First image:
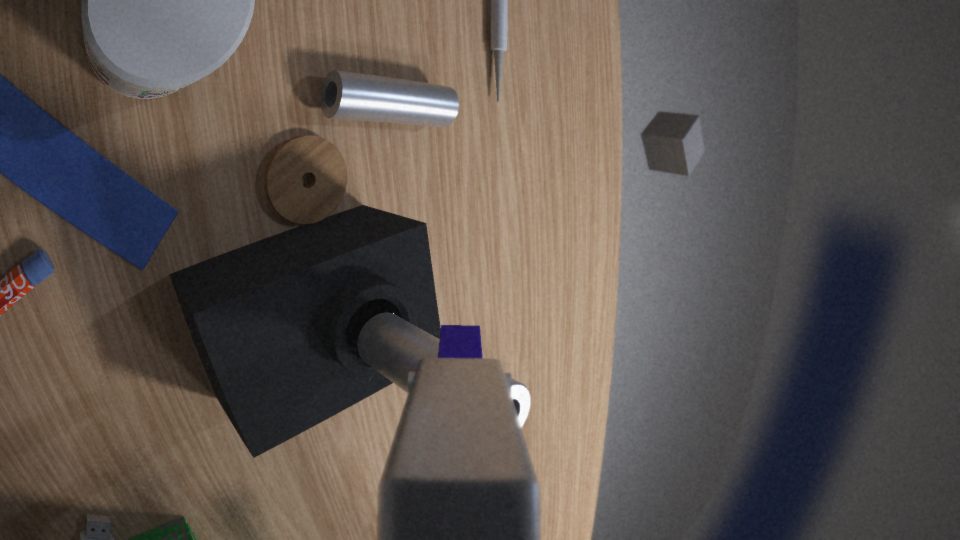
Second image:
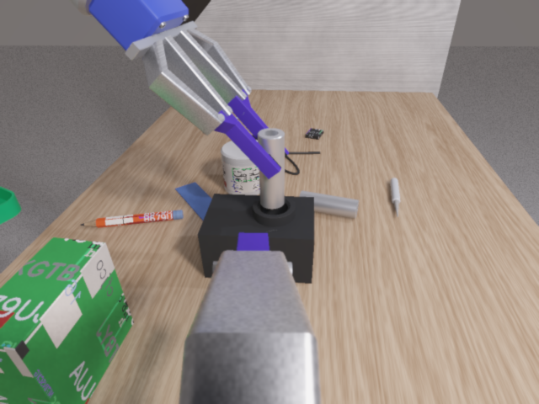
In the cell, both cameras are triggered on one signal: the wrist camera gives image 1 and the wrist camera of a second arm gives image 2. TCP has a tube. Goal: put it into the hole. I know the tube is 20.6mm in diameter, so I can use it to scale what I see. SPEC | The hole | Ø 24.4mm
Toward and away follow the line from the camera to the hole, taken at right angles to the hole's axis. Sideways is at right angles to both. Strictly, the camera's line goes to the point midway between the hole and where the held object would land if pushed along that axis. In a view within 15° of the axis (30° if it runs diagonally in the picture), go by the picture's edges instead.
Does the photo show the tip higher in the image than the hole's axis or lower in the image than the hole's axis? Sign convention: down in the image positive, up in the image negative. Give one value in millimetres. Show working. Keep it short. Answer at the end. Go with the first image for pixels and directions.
Tip at [381, 339], hole at [378, 331]
Gap along the axis ≈ 4.1 mm
Pushed straight in, it lands at [375, 335]
Its miss has a component of 4.3 px down in the image
Scale that way ≈ 2.68 px/mm
Offset = 4.3 / 2.68 = 1.6 mm
So: 1.6
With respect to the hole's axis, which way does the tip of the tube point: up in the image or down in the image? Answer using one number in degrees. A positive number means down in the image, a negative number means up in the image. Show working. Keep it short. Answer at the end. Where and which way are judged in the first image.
Tip at [381, 339]
20 mm back along its center line: [414, 360]
If it were straight, that would be at [414, 360]
The difference has a component of 0.0 px down in the image
At about 2.97 px/mm, that's 0.0 / 2.97 = 0.0 mm
Its back end leans asin(0.0 / 20) = 0° that way
So: 0
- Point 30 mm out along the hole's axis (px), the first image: [427, 362]
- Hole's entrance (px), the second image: [273, 205]
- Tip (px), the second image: [272, 202]
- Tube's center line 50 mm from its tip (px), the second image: [271, 148]
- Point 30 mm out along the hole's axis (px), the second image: [273, 175]
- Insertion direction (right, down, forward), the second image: [0.02, 0.83, 0.56]
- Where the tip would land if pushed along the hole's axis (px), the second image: [272, 206]
